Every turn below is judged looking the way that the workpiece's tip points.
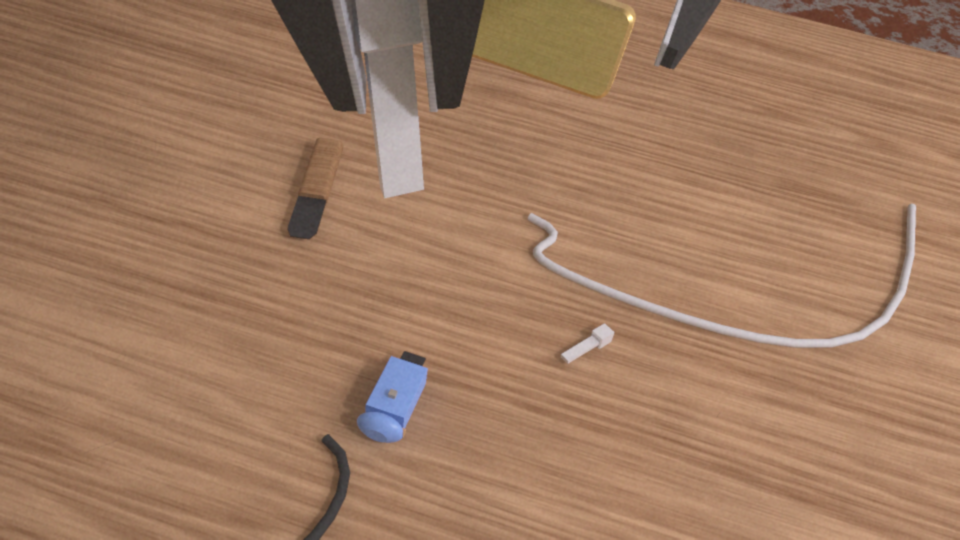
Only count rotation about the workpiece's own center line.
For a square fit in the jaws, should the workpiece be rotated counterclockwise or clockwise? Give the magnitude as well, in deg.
clockwise, 17.7°
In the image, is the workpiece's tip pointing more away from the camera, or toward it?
away
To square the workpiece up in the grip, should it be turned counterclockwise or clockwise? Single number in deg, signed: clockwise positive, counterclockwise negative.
17.7
